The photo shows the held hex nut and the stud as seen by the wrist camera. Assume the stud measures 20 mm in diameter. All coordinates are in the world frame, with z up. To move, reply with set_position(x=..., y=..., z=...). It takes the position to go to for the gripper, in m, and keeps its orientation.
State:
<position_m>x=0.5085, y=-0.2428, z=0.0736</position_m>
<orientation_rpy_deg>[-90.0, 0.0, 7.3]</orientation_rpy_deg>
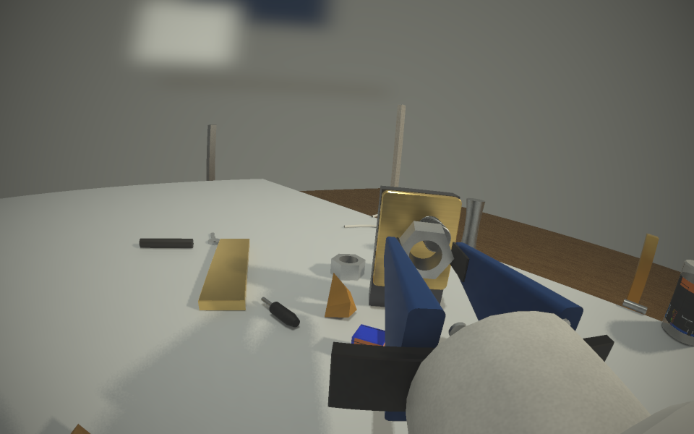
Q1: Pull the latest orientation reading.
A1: [-90.0, 0.0, 7.3]
